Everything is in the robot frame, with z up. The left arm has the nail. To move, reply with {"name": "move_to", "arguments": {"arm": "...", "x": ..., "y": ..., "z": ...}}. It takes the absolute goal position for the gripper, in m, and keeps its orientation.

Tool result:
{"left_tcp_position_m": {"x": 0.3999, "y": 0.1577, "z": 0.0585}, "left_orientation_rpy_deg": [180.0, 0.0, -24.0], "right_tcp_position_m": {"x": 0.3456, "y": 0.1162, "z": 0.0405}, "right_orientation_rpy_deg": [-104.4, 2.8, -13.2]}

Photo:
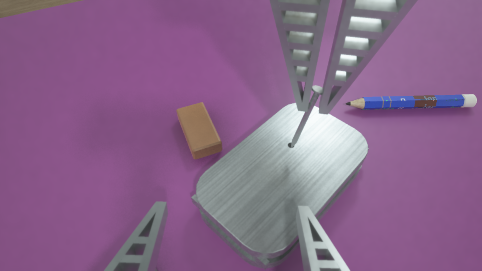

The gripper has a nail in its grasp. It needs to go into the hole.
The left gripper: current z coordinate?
0.0585 m
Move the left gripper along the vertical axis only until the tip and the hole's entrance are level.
{"name": "move_to", "arguments": {"arm": "left", "x": 0.3999, "y": 0.1577, "z": 0.0509}}
